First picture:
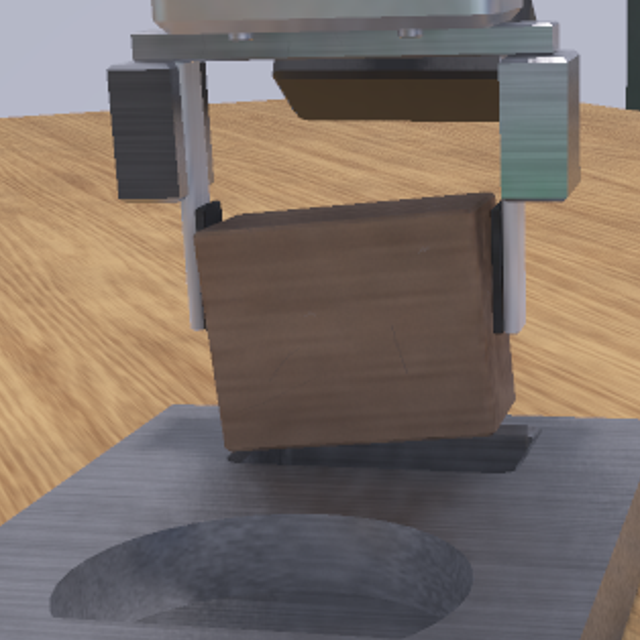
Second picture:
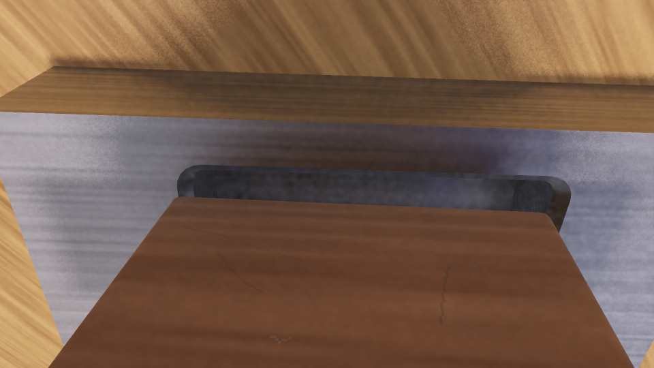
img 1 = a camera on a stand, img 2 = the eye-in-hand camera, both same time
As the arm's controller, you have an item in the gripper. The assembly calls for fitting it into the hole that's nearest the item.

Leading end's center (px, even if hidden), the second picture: [353, 280]
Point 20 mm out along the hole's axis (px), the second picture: [375, 351]
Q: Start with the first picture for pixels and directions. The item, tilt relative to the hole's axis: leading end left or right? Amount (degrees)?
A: Right, 4°
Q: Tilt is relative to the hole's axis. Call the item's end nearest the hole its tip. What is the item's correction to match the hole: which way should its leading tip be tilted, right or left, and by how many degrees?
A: Left, 4 degrees
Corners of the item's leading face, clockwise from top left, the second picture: [176, 197], [546, 214], [510, 354], [202, 331]
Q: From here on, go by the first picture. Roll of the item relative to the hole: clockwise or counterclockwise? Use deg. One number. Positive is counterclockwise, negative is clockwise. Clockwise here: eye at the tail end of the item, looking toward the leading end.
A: 2
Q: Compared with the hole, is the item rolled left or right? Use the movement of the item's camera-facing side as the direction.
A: Right
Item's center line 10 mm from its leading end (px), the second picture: [349, 323]
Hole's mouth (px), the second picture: [367, 260]
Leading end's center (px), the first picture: [373, 426]
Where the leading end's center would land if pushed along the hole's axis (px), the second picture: [352, 264]
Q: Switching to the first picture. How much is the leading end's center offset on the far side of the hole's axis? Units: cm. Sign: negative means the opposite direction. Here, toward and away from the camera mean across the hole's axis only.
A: 0.0
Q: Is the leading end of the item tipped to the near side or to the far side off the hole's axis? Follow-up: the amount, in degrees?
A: Near side, 3°
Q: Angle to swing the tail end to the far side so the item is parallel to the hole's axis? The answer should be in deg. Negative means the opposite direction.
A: -3
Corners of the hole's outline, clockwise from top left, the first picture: [232, 460], [280, 419], [535, 427], [508, 470]
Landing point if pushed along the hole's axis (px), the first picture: [374, 444]
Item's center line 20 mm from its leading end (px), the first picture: [362, 336]
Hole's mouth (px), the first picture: [387, 443]
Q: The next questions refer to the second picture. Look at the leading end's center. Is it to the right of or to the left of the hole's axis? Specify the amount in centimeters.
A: Left, 0.3 cm
